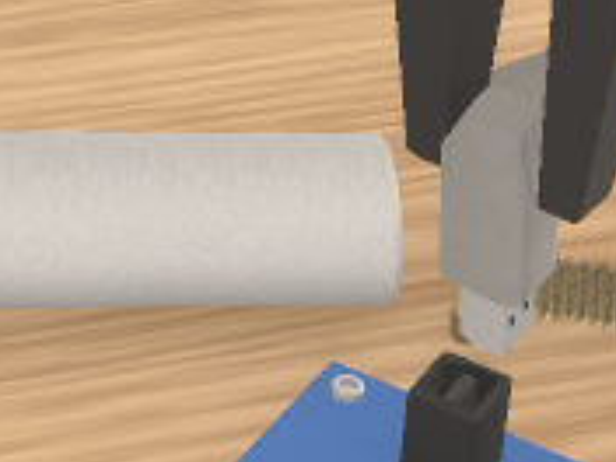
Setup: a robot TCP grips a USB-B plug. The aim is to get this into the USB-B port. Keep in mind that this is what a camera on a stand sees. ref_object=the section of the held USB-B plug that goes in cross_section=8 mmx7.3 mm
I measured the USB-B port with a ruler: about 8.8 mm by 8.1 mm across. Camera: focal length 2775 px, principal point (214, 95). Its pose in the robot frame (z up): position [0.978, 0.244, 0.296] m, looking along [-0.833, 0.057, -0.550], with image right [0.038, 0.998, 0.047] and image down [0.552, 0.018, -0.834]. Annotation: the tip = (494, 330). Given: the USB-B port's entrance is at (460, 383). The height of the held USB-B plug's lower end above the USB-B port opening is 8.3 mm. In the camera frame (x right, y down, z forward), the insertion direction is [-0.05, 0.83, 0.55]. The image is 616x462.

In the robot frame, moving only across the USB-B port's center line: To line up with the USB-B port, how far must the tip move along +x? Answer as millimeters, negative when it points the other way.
1.1

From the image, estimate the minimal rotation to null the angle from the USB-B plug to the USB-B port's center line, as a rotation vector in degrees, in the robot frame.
[-5, -9, 0]

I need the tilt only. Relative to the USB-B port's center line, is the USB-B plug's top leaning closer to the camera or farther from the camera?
closer

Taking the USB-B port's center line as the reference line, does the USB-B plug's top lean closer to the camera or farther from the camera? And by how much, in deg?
closer, 10 degrees

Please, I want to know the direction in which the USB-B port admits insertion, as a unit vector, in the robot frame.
[0.00, 0.00, -1.00]

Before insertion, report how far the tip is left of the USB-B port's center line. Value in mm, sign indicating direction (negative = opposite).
-3.6

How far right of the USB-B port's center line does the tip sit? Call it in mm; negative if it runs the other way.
3.6

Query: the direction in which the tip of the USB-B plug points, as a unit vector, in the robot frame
[-0.16, 0.09, -0.98]

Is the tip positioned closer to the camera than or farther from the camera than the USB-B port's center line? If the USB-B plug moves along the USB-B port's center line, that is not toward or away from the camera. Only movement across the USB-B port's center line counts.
farther

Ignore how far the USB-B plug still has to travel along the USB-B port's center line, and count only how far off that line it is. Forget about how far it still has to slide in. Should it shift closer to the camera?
Yes

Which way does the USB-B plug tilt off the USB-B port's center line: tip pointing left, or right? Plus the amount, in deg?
right, 3 degrees

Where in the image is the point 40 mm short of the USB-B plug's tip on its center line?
(504, 112)

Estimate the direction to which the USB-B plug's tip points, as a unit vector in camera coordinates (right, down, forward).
[0.04, 0.74, 0.68]

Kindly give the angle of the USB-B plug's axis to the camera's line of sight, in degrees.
43 degrees

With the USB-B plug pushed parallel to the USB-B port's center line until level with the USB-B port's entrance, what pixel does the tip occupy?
(488, 378)

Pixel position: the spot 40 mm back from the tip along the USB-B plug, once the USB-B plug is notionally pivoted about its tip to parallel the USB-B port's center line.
(526, 81)
